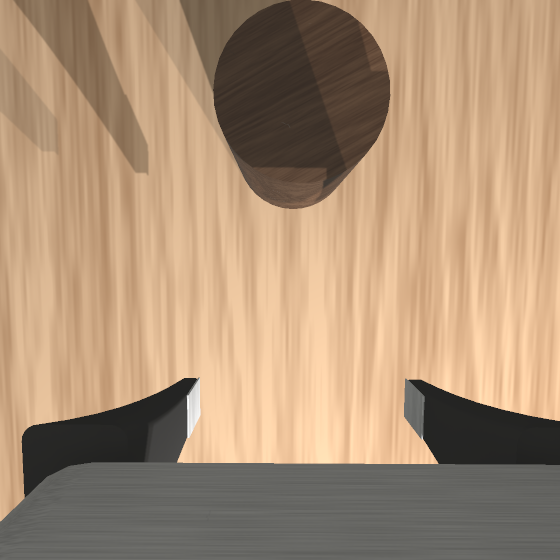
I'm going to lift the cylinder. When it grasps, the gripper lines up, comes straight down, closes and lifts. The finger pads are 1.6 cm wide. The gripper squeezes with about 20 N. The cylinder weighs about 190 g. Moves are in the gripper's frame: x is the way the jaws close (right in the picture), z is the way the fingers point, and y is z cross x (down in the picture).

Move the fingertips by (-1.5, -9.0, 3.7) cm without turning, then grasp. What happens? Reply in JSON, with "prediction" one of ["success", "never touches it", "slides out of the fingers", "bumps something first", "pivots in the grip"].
{"prediction": "slides out of the fingers"}
